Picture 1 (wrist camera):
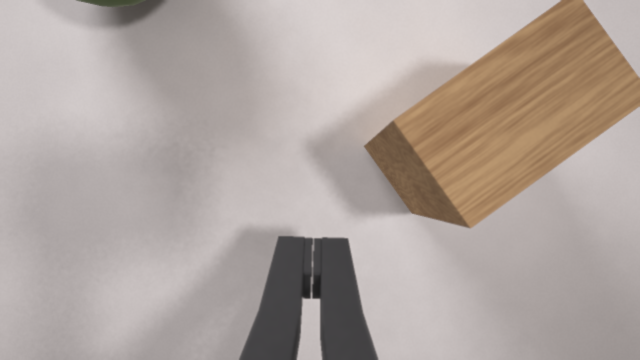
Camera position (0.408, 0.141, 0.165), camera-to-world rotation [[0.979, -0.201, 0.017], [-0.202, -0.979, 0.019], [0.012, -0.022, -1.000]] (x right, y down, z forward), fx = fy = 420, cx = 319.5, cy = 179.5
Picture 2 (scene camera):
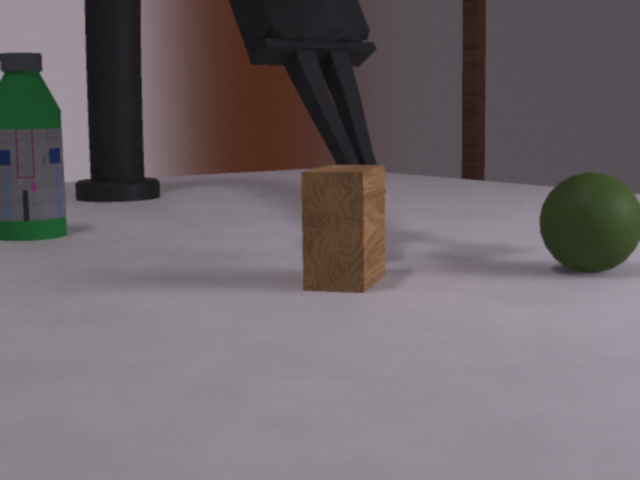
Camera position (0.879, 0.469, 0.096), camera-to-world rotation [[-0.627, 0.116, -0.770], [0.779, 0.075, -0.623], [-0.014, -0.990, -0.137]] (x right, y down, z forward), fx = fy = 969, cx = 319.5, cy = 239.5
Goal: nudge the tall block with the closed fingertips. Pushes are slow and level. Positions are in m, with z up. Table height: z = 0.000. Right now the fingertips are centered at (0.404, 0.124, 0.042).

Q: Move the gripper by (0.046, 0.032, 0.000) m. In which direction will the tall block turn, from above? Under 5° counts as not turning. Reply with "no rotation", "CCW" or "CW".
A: CW

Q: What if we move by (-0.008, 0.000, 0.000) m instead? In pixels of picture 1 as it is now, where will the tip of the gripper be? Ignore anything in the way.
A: (286, 255)

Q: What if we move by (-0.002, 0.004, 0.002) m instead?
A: (304, 238)

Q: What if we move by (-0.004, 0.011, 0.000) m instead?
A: (291, 217)

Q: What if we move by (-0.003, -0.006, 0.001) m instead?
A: (305, 271)

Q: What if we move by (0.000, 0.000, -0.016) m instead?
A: (313, 242)

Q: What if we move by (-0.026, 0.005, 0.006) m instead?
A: (218, 255)
